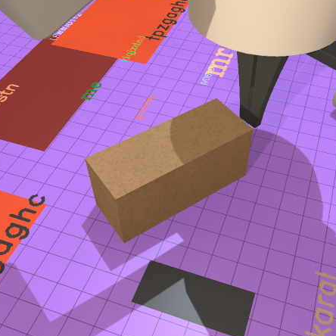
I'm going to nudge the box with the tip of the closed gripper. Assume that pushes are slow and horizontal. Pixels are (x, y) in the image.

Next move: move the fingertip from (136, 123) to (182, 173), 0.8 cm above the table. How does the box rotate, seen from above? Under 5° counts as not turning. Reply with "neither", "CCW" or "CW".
CW
